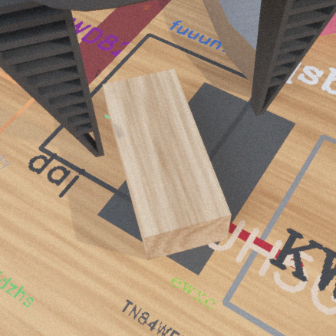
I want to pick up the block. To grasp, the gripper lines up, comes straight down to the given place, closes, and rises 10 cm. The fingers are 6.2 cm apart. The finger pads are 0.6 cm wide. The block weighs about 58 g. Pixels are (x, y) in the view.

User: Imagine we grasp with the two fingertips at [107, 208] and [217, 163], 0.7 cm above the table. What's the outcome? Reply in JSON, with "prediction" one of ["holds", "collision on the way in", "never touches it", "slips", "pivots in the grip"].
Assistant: {"prediction": "holds"}
